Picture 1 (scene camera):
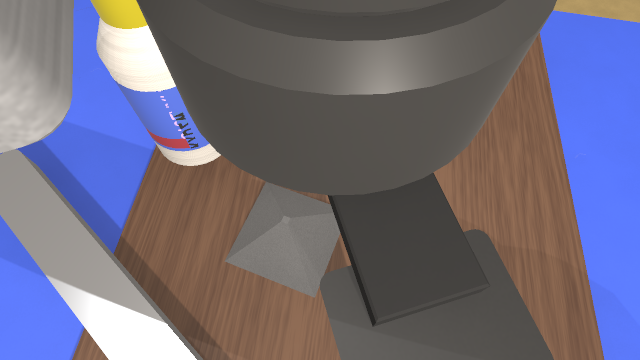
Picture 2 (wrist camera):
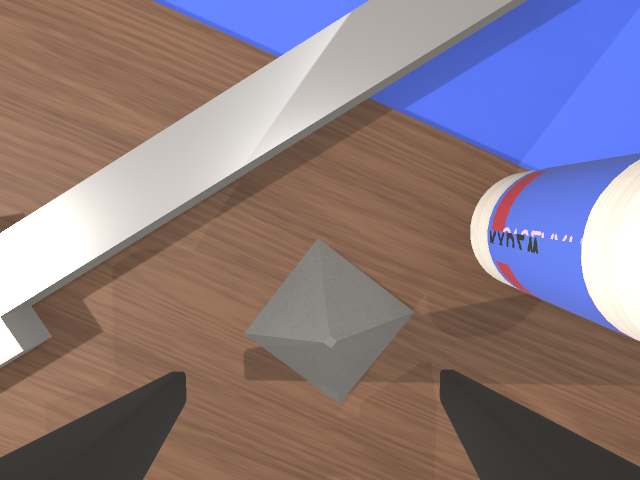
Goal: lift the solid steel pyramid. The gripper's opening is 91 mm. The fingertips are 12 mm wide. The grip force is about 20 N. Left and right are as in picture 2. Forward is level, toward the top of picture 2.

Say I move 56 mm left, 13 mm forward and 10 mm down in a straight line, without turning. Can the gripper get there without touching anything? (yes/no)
no
